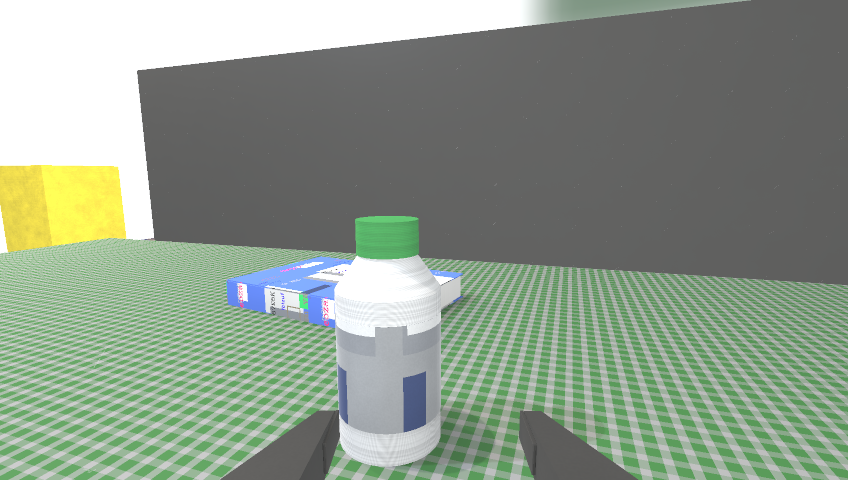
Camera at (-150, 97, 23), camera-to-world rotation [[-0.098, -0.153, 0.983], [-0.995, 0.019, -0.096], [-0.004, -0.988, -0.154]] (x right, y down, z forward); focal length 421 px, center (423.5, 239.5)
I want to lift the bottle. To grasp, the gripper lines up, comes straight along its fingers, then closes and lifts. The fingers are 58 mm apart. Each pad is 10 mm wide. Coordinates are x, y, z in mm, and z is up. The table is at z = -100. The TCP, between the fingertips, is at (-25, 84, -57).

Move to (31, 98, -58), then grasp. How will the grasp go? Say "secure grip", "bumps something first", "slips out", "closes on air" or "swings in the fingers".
secure grip
